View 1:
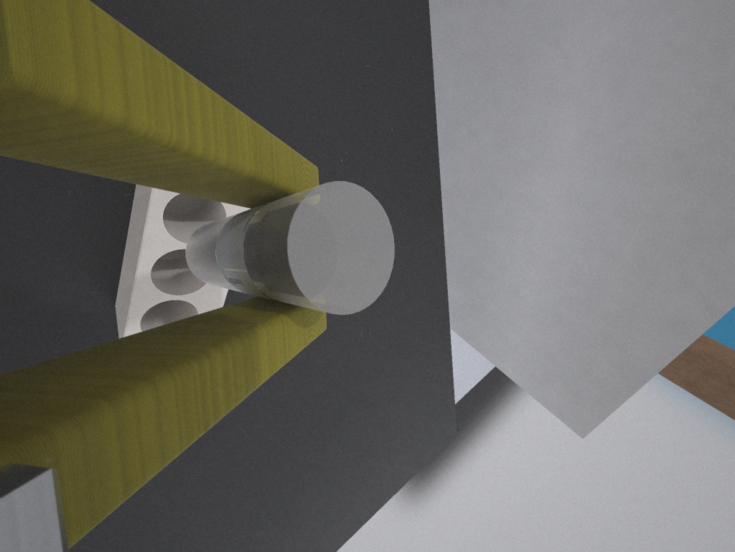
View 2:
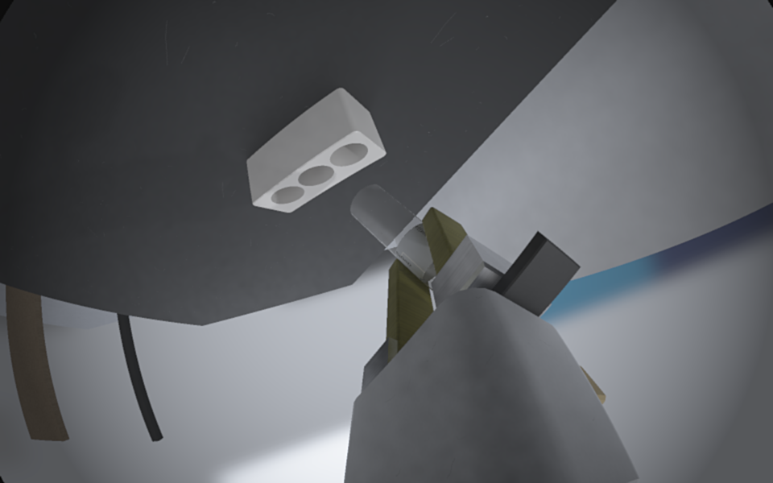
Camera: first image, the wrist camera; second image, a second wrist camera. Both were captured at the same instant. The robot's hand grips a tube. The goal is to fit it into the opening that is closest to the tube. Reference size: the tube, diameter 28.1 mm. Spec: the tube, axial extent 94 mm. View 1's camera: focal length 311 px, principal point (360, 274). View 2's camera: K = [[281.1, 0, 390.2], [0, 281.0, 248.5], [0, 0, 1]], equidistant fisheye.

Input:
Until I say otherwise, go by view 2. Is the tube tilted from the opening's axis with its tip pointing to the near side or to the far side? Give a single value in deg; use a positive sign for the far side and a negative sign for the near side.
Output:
17

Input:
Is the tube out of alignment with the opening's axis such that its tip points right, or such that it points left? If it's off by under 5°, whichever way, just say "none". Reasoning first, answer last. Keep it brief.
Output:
Tip at (365, 200)
50 mm back along its center line: (415, 243)
If it were straight, that would be at (388, 266)
The difference has a component of 31.7 px right
At about 1.55 px/mm, that's 31.7 / 1.55 = 20.5 mm
Its back end leans asin(20.5 / 50) = 24° that way, so its tip points left
So: left
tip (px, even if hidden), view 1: (220, 254)
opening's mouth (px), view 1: (196, 218)
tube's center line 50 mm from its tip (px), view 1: (265, 252)
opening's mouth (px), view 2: (349, 155)
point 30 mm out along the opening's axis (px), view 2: (360, 188)
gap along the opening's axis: 39.6 mm
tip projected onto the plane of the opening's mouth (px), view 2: (350, 155)
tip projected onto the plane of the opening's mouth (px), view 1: (199, 218)
